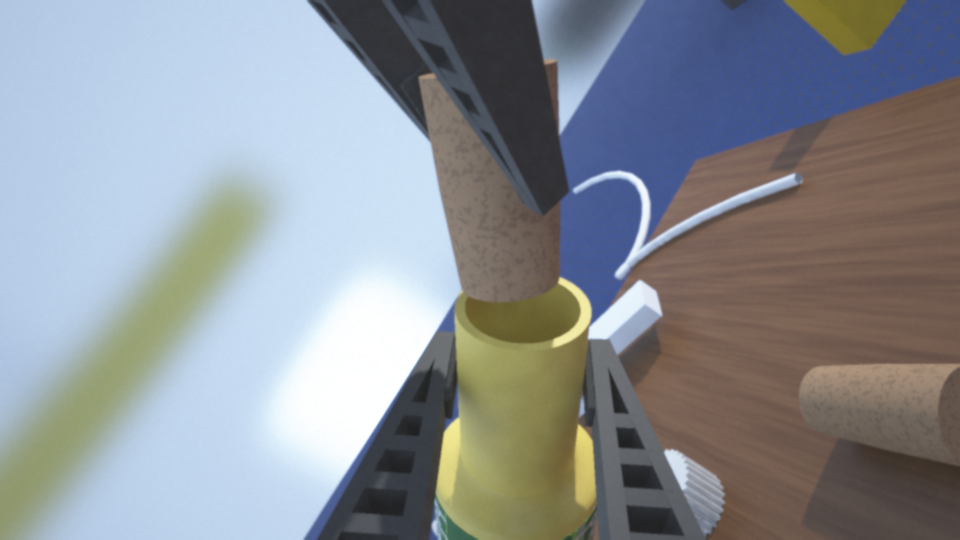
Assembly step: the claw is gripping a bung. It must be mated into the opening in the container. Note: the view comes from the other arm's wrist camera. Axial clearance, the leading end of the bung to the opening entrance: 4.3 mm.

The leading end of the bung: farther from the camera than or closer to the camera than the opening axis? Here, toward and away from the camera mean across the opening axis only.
Farther
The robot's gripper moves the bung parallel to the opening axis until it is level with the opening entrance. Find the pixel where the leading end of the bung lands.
[509, 295]
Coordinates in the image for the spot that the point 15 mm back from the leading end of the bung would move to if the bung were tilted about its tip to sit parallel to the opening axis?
[511, 221]
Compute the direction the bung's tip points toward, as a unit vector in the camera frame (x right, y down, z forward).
[0.12, 0.92, 0.38]
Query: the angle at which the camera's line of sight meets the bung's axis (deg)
66
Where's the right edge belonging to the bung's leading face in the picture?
[559, 276]
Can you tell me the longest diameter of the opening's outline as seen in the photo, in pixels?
116
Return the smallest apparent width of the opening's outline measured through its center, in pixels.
68
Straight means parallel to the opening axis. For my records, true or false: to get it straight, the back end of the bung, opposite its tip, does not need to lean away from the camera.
True
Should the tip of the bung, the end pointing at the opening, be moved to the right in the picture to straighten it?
No
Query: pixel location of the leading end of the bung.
[509, 280]
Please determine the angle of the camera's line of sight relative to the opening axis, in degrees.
54
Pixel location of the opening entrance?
[522, 306]
